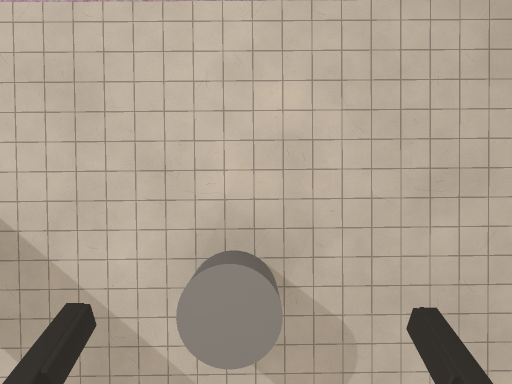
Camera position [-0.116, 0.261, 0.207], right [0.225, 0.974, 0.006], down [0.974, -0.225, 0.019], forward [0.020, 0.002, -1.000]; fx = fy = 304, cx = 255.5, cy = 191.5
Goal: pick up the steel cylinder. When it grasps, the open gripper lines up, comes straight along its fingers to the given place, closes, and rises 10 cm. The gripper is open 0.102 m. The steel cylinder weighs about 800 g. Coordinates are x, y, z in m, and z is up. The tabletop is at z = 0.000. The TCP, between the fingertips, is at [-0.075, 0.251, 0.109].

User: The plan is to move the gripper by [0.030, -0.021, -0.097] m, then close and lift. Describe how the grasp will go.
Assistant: It's held firmly, and lifts cleanly.

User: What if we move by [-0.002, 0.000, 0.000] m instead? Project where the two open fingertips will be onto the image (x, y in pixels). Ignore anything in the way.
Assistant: [93, 308] and [407, 312]

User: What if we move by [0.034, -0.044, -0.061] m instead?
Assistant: [87, 347] and [282, 349]

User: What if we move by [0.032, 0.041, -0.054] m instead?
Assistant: [245, 311] and [446, 314]
